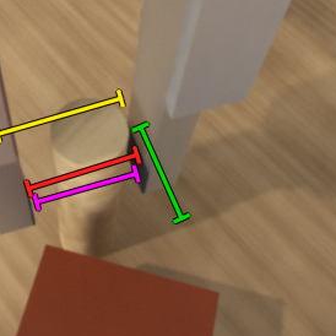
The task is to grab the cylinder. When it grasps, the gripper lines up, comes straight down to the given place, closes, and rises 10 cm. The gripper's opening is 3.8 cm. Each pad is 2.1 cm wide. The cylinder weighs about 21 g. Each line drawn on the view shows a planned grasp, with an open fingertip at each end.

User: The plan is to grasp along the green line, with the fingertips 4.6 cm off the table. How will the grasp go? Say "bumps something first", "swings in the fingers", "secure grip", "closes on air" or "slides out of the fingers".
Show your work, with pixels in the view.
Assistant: Open fingertips: (140, 127) and (181, 218)
Way in: clear.
Between the pads: nothing. They close 0.5 cm to the side of it.
Answer: closes on air
